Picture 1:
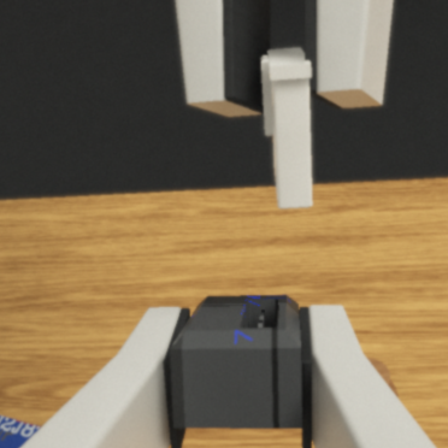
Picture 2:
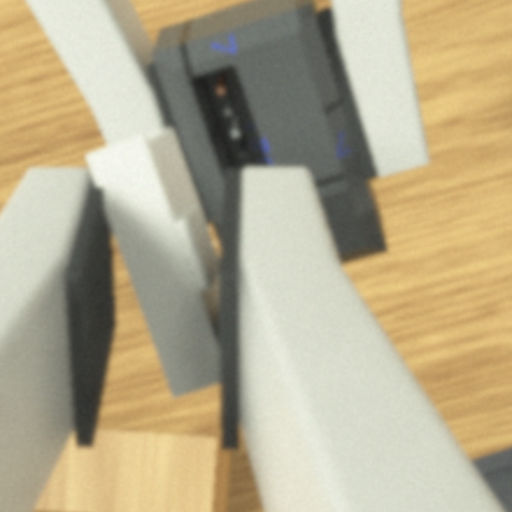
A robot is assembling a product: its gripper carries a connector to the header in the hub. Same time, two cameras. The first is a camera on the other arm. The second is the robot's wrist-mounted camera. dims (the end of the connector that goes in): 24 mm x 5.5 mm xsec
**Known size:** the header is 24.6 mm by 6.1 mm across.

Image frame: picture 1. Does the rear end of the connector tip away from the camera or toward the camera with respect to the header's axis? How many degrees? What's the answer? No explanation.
Toward, 14°

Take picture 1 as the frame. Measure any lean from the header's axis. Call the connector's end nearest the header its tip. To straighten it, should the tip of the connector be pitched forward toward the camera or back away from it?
The tip should be pitched forward toward the camera.

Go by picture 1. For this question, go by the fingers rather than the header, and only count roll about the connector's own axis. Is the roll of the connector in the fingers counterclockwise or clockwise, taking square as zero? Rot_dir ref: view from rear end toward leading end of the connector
Counterclockwise

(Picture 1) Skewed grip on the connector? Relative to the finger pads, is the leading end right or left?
Left

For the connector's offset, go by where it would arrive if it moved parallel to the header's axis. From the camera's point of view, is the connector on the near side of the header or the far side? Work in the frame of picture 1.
The near side.

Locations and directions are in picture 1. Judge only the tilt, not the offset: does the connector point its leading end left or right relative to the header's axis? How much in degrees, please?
Right, 2°
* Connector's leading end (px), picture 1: (291, 188)
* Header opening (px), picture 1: (260, 312)
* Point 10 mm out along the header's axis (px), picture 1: (259, 257)
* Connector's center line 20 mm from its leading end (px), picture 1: (287, 69)
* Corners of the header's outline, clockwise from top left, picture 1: (248, 299), (278, 298), (276, 327), (239, 328)
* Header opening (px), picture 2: (242, 158)
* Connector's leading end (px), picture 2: (185, 233)
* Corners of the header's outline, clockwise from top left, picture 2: (189, 77), (235, 63), (293, 236), (248, 249)
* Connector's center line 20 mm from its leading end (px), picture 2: (161, 264)
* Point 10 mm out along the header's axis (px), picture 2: (239, 185)
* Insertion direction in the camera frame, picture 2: [0.08, -0.33, 0.94]
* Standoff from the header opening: 22.3 mm
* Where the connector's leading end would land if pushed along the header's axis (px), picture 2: (196, 167)
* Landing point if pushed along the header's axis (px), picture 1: (293, 312)

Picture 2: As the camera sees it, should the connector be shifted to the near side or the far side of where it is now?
the near side

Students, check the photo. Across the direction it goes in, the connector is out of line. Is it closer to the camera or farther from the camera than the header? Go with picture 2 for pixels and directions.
Farther
